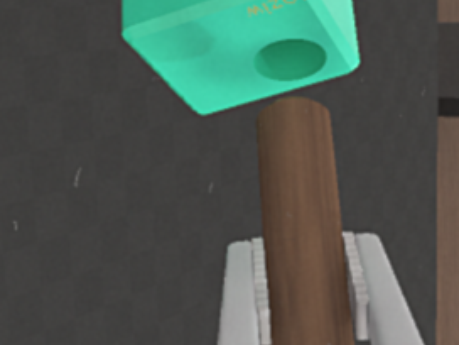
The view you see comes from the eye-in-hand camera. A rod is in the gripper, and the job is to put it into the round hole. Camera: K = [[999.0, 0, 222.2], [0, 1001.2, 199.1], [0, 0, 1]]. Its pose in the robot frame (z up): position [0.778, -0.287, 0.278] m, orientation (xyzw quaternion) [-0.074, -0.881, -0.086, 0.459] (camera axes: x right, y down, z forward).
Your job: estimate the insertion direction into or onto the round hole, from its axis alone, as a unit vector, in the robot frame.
[-0.52, -0.77, -0.37]

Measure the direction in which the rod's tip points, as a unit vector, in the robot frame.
[-0.55, -0.74, -0.38]

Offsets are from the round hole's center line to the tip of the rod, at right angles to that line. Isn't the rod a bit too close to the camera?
Yes

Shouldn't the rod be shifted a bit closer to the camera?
No

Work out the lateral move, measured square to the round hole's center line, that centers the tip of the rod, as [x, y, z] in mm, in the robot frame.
[-1.4, 1.1, -0.3]

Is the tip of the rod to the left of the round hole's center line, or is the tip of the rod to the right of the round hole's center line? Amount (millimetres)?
0 mm

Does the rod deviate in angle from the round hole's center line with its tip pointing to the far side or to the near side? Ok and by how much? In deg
far side, 3°

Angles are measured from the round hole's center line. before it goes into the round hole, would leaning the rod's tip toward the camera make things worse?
no

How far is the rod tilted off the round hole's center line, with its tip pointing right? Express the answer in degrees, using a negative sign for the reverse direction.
0

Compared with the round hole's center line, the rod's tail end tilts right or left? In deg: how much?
0°

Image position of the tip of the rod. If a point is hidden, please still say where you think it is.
x=292, y=111

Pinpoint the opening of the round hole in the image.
x=290, y=60

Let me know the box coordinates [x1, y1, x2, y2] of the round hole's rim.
[253, 38, 326, 81]

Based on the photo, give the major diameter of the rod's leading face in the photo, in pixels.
52 px

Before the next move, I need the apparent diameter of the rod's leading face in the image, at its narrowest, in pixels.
29 px

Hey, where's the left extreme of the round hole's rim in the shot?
x=253, y=64

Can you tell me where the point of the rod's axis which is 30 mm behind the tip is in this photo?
x=306, y=283

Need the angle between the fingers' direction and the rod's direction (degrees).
31°

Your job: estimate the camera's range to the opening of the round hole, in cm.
16.7 cm

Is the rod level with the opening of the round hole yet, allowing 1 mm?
no

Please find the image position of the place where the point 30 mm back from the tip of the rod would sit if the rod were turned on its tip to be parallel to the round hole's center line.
x=308, y=287

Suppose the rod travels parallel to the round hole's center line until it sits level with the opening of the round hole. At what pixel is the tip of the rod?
x=286, y=54

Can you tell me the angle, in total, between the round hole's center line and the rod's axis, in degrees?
3°
